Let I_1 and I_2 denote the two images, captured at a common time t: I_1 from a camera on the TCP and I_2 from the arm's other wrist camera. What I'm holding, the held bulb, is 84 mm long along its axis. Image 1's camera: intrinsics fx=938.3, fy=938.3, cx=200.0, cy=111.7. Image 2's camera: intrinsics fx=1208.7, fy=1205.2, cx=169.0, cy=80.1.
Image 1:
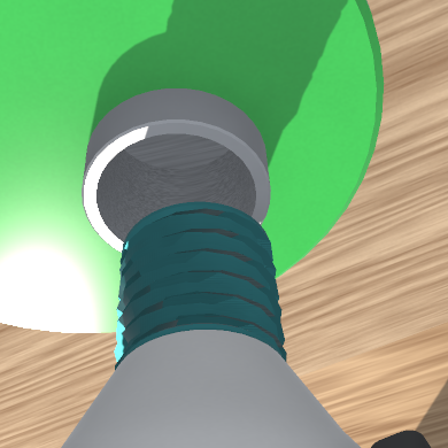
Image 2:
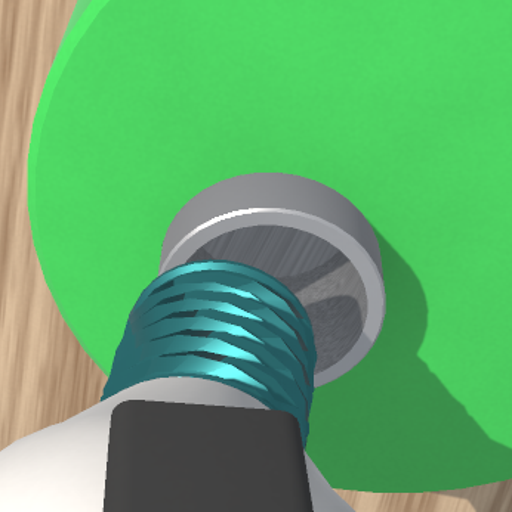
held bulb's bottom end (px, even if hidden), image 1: (196, 251)
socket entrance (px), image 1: (176, 198)
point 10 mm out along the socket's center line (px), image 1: (176, 237)
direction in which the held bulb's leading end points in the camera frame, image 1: [-0.03, -0.64, 0.77]
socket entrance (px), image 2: (269, 306)
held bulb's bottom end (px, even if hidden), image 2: (222, 335)
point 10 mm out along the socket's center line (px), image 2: (268, 352)
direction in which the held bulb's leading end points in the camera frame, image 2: [0.17, -0.40, 0.90]
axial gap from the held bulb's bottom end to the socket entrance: 7.5 mm
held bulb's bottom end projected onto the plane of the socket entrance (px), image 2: (224, 301)
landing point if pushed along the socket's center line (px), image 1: (195, 222)
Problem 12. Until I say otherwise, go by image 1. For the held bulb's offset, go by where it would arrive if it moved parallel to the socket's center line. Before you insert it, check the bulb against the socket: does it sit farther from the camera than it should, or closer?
Farther
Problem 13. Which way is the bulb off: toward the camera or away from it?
Away from the camera, 5.3 mm.
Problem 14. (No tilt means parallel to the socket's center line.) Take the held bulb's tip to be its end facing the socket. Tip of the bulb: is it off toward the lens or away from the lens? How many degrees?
Toward the lens, 5°
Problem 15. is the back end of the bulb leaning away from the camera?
yes
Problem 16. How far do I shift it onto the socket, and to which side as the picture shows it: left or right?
3.3 mm to the left
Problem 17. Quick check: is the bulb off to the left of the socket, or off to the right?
It's off to the right.
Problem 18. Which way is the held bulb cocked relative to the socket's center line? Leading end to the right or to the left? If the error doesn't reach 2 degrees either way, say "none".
none
